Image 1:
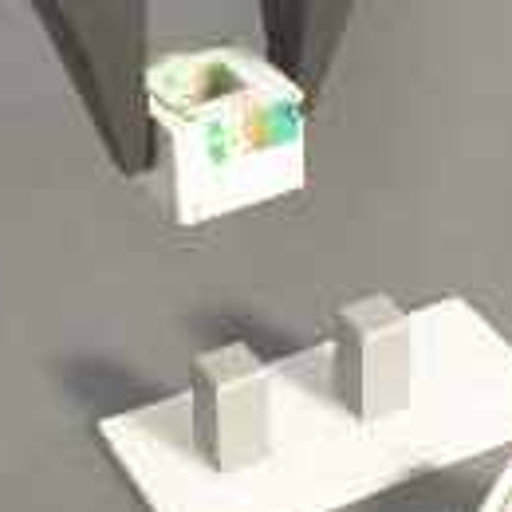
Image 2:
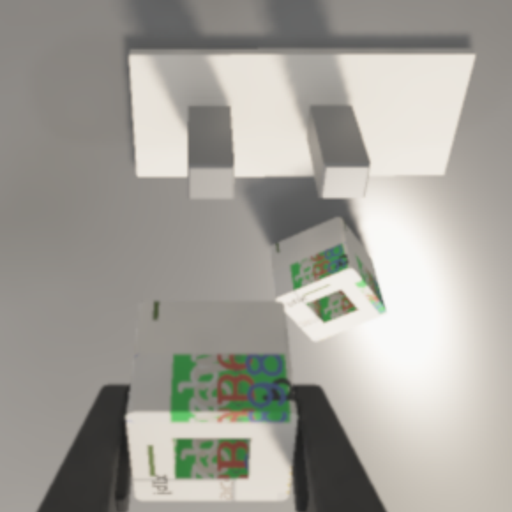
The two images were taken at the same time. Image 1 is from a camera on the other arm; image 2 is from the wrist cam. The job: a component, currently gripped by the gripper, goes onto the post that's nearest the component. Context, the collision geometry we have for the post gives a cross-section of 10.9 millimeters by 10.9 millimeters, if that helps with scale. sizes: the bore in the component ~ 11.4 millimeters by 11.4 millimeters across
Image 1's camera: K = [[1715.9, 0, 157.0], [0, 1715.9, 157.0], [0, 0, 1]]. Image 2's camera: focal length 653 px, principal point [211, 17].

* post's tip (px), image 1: [229, 363]
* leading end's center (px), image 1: [212, 174]
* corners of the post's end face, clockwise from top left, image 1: [195, 357], [240, 341], [264, 370], [218, 386]
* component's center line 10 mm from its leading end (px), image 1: [208, 124]
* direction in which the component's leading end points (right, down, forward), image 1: [0.08, 0.85, 0.52]
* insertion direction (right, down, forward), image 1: [0.05, 0.84, 0.54]
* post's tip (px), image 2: [210, 183]
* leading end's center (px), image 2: [211, 345]
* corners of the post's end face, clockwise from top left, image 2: [189, 168], [232, 168], [230, 198], [190, 198]
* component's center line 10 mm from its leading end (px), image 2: [211, 403]
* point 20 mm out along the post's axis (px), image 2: [212, 256]
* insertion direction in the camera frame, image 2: [-0.02, -0.52, 0.86]
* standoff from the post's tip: 41 mm
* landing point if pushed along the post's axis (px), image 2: [208, 174]
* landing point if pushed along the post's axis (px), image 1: [219, 356]
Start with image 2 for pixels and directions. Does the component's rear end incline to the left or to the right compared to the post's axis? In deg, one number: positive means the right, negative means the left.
-1
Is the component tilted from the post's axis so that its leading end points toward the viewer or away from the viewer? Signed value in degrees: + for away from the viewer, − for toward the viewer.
2
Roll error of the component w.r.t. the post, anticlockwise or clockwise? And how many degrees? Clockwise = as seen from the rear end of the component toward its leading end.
1° anticlockwise
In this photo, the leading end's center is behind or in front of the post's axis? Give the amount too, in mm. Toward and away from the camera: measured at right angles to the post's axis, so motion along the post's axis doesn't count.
3 mm in front
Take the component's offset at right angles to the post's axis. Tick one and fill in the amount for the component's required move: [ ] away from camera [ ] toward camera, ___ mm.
Away from camera, 3 mm
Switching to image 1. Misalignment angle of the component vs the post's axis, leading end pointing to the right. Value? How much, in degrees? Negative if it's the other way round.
2
